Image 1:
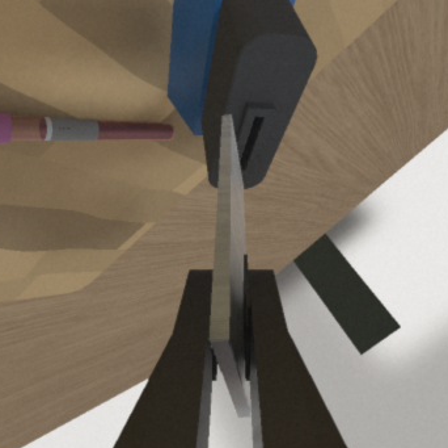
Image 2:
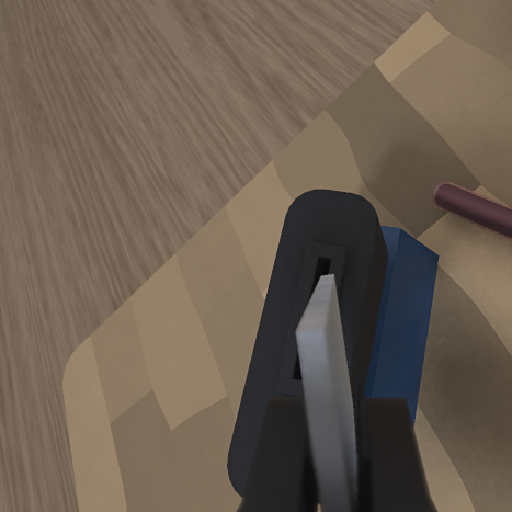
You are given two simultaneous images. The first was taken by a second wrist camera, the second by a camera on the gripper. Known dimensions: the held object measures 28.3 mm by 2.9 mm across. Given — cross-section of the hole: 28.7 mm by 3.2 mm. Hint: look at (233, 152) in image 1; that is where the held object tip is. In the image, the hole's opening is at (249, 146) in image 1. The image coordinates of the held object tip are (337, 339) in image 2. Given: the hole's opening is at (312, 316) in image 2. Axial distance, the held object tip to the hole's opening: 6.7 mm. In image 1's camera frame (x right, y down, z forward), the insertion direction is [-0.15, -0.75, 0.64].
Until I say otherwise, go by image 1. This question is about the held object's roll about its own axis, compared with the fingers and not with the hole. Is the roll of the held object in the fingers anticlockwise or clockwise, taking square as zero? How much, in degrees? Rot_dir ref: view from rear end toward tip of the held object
8 deg anticlockwise
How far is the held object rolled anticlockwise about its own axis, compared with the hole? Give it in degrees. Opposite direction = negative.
19
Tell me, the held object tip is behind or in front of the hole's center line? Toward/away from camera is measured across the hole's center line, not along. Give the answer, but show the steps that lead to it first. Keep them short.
Image 1: tip at (233, 152), hole at (249, 146)
Image 2: tip at (337, 339), hole at (312, 316)
Let g be the gap along the axis, d the offset away from image 1's camera, and s the offset to the right in image 1
s ≈ -5.9 mm
In image 1 it looks 0.7 mm out along the axis: 0.77 g + 0.63 d + 0.02 s = 0.7
In image 2 it looks 1.3 mm across the axis (down is positive): -0.75 d + 0.66 s = 1.3
Solving: g = 6.7 mm, d = -6.9 mm
So: In front
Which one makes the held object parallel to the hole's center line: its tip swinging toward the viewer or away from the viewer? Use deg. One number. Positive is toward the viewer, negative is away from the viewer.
17
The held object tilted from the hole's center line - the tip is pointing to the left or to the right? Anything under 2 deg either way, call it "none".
Right
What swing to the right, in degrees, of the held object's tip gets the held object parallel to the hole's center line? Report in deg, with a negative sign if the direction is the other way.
-6
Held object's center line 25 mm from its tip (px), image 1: (233, 205)
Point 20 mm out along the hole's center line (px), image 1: (261, 193)
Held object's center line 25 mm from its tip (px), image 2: (336, 368)
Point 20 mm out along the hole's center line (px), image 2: (292, 304)
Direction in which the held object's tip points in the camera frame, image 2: [0.00, 0.06, 1.00]
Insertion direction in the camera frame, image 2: [0.15, 0.33, 0.93]
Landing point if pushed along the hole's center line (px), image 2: (341, 342)
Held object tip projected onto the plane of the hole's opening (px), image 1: (230, 137)
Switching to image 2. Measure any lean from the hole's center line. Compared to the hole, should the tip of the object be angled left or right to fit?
Right.
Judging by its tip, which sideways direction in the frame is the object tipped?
Left
